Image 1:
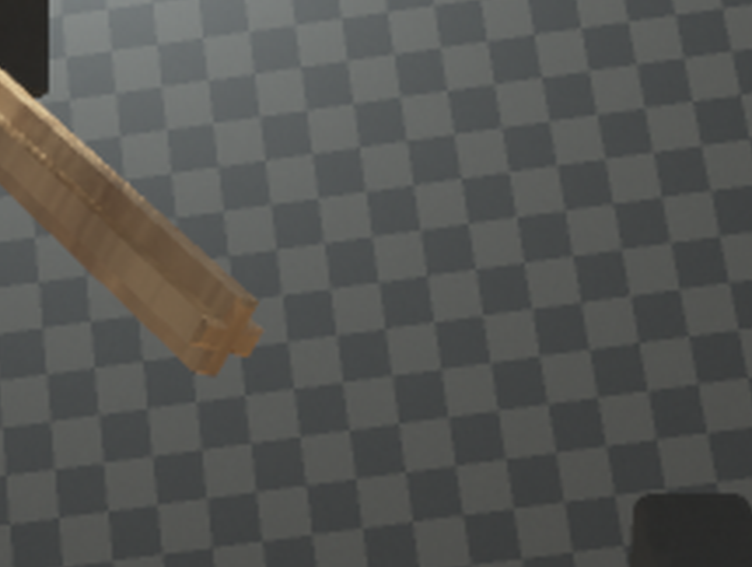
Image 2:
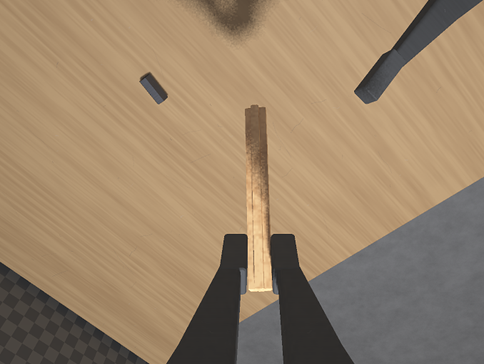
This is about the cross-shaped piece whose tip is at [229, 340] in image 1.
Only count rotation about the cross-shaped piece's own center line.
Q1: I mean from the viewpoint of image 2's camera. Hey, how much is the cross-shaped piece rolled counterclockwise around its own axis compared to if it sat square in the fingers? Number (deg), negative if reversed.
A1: 7

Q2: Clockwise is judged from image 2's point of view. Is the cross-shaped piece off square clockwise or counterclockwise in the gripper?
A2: counterclockwise

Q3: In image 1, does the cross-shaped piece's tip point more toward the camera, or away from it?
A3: toward
